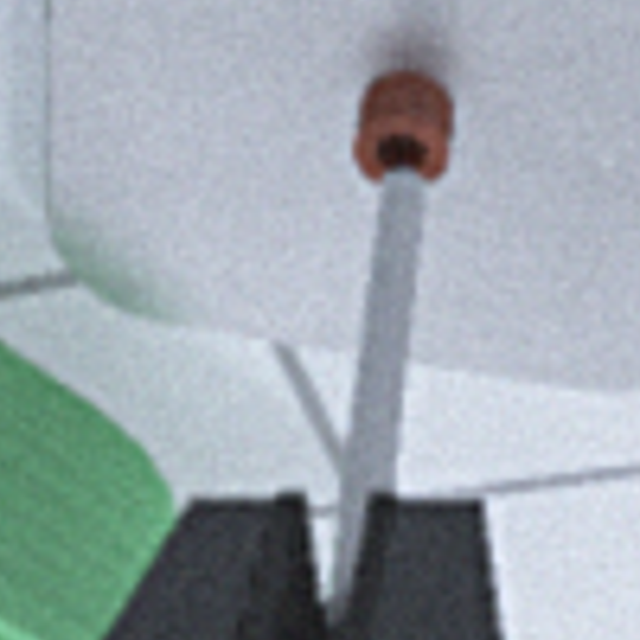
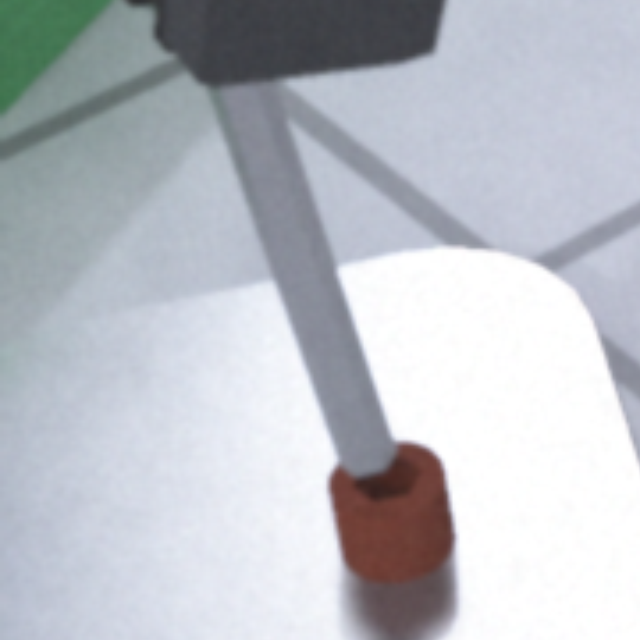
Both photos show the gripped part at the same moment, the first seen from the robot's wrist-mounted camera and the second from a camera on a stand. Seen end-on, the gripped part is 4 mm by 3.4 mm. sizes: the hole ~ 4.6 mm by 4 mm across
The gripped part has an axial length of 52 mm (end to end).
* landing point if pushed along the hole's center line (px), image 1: (406, 163)
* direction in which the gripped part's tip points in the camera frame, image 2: [0.12, 0.74, 0.66]
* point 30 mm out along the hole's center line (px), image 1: (367, 450)
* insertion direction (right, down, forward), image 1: [-0.03, -0.72, 0.69]
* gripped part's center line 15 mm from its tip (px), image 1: (384, 337)
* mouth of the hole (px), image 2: (387, 478)
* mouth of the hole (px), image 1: (401, 154)
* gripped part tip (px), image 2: (369, 458)
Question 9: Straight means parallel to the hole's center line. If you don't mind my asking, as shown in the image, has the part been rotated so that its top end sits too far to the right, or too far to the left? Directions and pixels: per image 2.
Its top end sits 6° too far to the left.
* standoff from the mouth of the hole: 2 mm
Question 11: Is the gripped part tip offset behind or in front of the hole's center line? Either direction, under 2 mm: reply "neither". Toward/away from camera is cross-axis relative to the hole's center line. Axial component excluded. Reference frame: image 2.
neither
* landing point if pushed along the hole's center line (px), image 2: (374, 486)
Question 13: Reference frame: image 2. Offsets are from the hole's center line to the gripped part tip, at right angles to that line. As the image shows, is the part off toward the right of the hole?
No
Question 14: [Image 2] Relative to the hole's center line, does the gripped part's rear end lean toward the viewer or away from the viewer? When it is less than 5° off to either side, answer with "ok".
ok
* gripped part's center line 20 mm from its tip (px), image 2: (290, 228)
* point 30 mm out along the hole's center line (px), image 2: (320, 116)
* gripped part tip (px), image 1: (403, 184)
